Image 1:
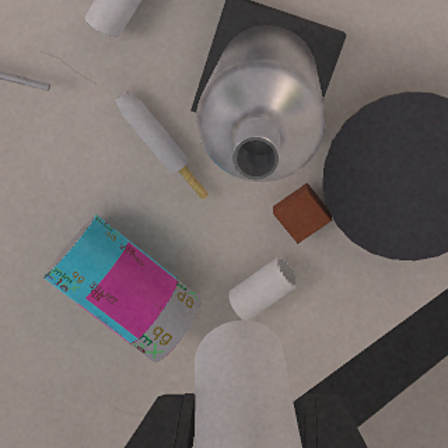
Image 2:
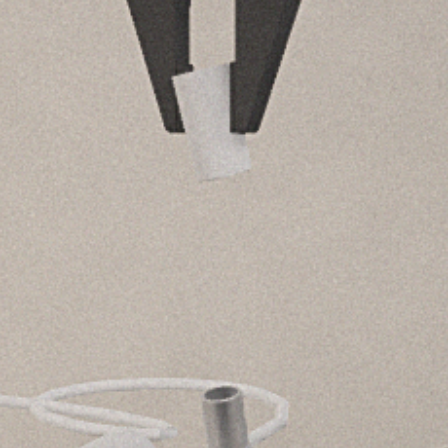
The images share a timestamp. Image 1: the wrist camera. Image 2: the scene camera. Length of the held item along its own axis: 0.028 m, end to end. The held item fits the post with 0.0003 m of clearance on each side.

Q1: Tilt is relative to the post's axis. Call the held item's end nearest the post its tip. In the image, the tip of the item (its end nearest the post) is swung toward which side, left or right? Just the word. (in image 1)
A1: left
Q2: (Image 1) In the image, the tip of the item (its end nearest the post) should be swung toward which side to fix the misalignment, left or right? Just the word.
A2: right
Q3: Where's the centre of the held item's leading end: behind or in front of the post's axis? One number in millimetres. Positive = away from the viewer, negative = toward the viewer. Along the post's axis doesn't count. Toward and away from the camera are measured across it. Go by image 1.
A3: 14.6
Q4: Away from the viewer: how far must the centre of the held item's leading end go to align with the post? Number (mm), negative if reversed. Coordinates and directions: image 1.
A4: -14.6
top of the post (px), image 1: (255, 158)
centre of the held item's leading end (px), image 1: (239, 357)
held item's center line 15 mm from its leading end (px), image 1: (245, 423)
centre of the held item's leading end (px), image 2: (224, 175)
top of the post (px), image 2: (220, 393)
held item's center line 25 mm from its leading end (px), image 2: (203, 81)
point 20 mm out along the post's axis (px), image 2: (211, 328)
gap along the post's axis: 60.0 mm
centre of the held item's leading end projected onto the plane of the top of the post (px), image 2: (251, 376)
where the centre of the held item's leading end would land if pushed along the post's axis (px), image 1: (255, 209)
